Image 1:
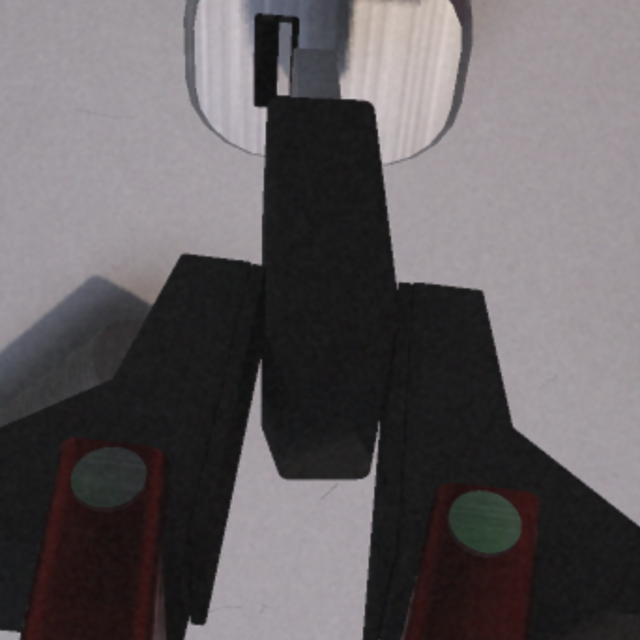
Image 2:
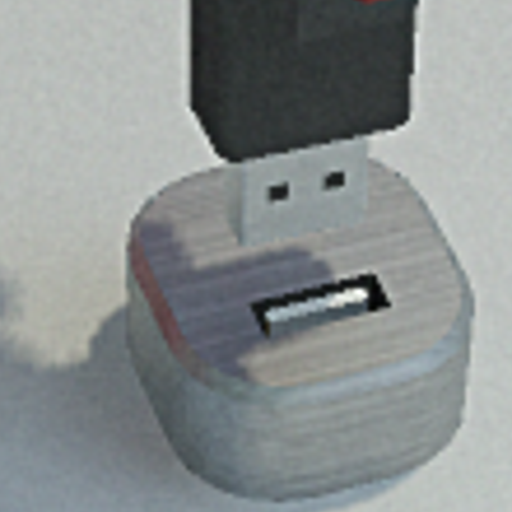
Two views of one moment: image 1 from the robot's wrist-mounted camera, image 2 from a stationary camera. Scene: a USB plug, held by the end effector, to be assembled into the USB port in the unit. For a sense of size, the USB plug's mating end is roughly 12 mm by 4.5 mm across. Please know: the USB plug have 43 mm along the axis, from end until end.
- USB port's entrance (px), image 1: (275, 63)
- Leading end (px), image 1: (311, 95)
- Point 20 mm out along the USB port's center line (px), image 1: (259, 177)
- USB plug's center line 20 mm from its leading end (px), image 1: (318, 224)
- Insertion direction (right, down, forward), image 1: [0.01, -0.68, 0.73]
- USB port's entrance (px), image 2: (320, 305)
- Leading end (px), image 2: (296, 221)
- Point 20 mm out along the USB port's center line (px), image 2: (329, 143)
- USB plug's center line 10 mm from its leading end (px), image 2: (298, 133)
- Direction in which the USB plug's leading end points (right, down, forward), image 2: [0.01, 0.69, 0.72]
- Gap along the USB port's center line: 6.9 mm
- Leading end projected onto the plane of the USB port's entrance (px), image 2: (293, 275)
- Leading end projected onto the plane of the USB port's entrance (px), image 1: (315, 59)
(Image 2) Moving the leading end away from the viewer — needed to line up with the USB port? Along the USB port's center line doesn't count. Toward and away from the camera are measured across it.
No
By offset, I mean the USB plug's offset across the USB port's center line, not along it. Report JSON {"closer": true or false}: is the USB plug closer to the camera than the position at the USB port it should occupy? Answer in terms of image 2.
{"closer": false}
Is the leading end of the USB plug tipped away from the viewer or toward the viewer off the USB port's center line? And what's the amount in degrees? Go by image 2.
5° toward
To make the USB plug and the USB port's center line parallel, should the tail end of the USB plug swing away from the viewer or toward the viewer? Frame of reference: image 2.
Toward
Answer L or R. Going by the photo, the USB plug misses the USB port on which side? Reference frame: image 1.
R
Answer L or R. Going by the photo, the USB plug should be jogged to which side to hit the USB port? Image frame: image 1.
L
